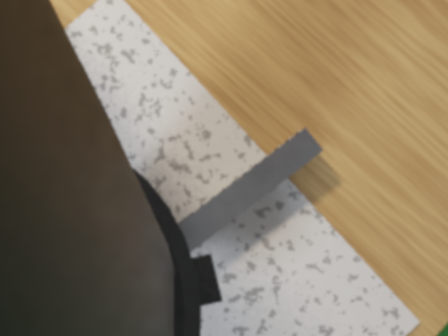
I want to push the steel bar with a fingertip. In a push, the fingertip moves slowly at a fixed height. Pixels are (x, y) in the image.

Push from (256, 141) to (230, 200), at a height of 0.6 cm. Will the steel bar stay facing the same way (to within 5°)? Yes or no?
No
